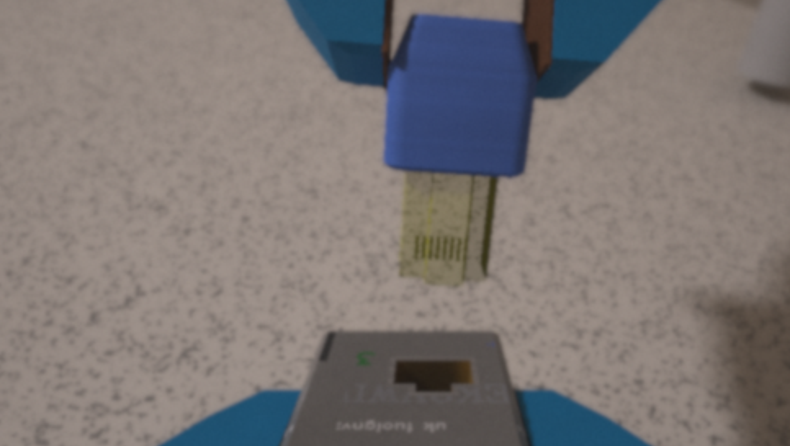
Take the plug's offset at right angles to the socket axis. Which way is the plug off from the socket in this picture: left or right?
right

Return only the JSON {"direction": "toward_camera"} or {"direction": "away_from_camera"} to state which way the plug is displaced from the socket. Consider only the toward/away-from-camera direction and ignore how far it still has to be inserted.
{"direction": "toward_camera"}

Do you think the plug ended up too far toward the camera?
Yes

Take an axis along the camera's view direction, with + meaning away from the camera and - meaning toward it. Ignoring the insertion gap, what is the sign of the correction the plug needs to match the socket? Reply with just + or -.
+

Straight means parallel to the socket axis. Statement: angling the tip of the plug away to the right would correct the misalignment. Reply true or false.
true

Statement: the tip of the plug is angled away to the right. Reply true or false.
false
